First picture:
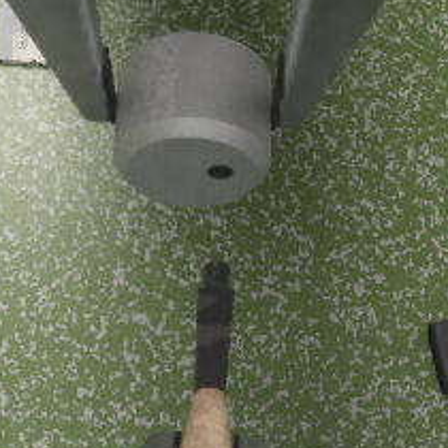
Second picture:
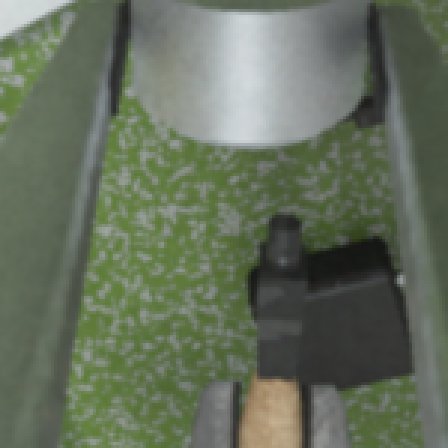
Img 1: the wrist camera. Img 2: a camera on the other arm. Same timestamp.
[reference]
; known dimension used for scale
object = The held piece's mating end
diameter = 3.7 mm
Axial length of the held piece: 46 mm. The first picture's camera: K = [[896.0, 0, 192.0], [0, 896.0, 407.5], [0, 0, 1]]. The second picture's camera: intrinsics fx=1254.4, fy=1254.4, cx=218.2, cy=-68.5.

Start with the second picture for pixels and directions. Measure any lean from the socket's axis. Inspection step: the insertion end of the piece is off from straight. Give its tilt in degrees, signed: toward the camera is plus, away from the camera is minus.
-3°

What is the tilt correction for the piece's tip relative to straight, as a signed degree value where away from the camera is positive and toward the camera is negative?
-3°

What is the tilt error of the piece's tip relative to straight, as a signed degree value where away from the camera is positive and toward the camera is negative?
+3°

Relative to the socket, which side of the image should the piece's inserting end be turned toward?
Left
